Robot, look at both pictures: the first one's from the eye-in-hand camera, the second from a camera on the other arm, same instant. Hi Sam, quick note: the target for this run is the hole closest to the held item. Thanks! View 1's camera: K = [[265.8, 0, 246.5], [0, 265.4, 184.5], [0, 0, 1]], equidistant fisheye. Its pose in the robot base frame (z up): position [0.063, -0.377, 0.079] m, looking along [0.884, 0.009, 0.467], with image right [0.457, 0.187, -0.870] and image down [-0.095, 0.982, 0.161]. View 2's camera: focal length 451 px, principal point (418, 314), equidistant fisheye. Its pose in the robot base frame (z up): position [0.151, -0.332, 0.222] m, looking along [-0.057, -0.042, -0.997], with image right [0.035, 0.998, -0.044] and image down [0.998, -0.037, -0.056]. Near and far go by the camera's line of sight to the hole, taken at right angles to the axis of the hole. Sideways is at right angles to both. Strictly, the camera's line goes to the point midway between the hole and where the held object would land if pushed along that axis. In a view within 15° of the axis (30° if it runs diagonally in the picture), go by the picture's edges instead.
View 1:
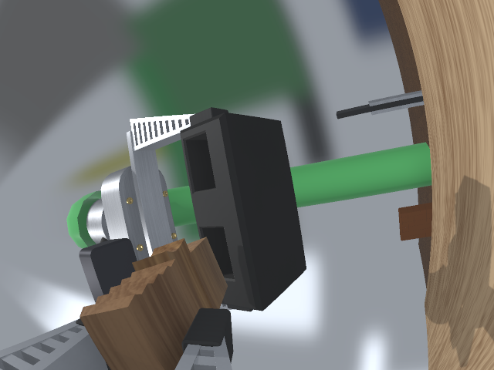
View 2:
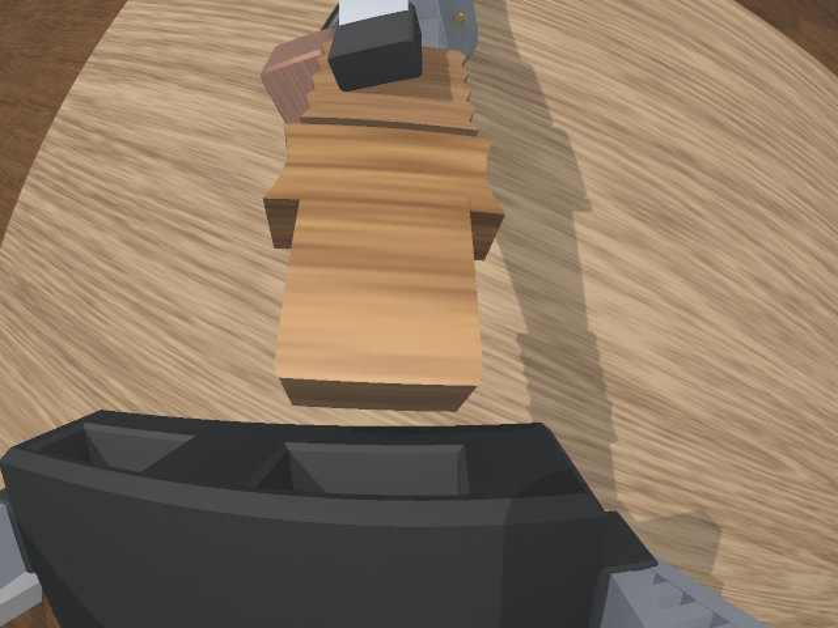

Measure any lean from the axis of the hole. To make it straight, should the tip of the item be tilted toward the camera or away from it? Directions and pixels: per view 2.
The tip should be tilted 31° away from the camera.

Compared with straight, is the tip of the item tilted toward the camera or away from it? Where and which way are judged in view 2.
The tip is tilted 31° toward the camera.

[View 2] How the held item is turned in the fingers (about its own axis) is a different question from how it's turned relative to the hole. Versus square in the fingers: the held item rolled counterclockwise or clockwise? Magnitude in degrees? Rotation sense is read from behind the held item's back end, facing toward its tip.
Counterclockwise, 20°

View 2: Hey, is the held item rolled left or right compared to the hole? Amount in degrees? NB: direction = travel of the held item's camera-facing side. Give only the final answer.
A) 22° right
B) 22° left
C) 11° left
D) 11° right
D

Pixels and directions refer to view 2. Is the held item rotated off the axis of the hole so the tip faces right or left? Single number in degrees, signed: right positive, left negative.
-5
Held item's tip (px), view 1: (204, 265)
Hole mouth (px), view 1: (216, 254)
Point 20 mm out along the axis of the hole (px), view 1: (188, 267)
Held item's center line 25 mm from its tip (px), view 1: (190, 285)
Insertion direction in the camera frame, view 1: [0.57, -0.13, 0.81]
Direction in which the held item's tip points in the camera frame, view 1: [0.07, -0.03, 1.00]
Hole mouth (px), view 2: (362, 466)
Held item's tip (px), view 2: (376, 397)
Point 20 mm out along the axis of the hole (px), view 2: (354, 327)
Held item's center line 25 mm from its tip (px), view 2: (381, 246)
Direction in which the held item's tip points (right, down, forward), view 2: [0.01, 0.89, -0.45]
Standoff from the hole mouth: 10 mm
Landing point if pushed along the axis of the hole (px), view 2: (380, 465)
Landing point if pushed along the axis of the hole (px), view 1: (218, 258)
